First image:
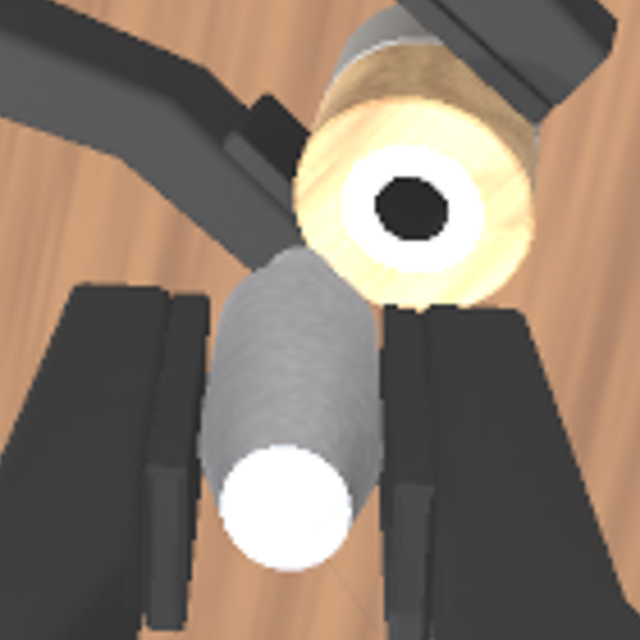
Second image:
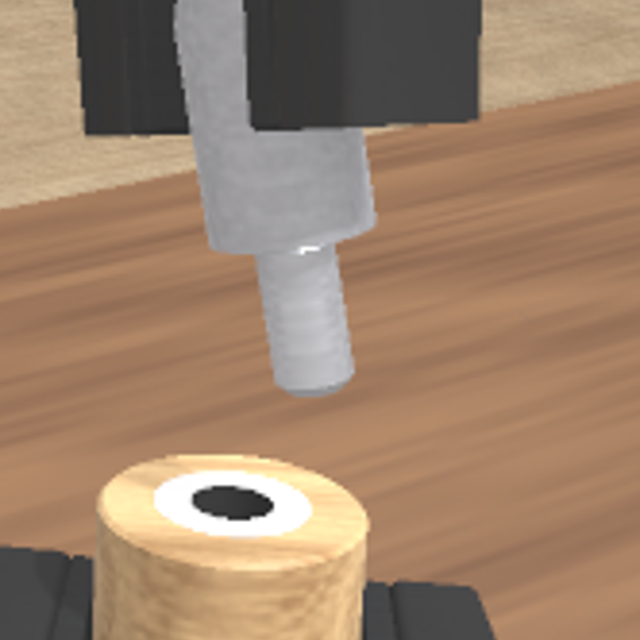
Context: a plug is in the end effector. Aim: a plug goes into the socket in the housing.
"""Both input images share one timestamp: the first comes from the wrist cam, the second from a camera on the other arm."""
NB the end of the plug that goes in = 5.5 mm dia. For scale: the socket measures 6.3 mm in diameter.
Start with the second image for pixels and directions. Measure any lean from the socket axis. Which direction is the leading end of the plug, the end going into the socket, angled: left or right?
right
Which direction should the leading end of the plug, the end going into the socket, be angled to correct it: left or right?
left
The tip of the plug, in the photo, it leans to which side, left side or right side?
right
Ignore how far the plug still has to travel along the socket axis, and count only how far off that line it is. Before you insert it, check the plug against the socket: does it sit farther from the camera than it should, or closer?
Closer
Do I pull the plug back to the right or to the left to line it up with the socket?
left
